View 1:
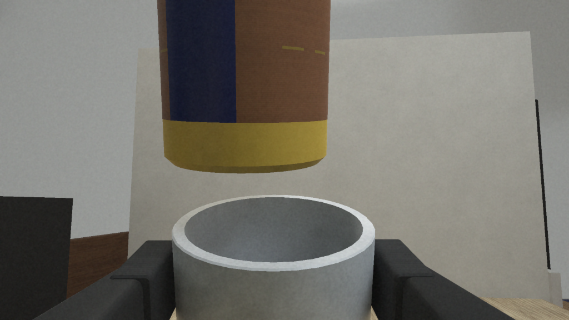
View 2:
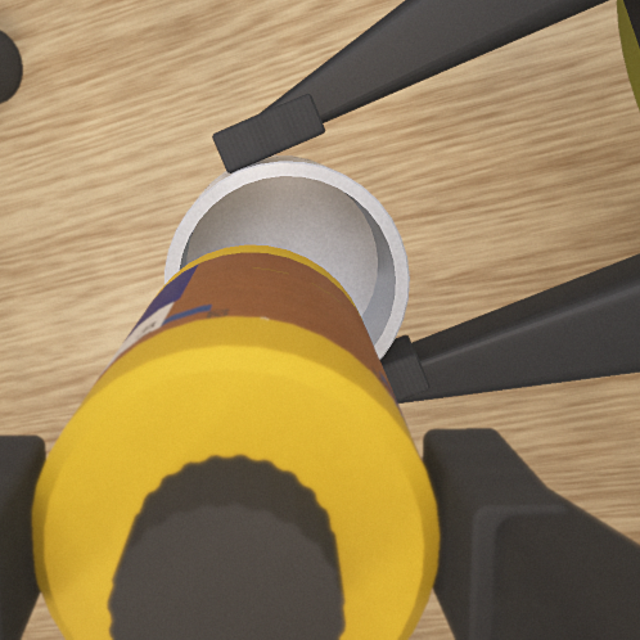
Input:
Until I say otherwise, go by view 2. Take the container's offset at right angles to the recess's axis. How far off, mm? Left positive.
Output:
7.2 mm
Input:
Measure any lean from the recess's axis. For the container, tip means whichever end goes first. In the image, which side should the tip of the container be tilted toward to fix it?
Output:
Left
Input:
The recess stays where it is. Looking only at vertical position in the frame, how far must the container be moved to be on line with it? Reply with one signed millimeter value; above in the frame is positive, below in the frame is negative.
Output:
+11.5 mm
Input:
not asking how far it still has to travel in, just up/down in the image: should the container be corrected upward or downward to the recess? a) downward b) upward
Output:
b
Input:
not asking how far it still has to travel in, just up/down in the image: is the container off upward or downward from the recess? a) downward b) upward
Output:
a
